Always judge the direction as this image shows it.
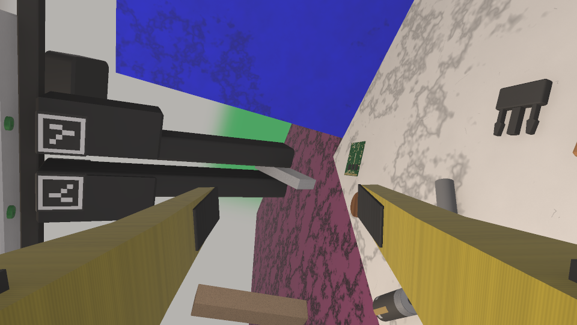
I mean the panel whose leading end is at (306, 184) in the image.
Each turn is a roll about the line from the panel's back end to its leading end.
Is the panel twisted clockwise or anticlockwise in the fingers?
clockwise
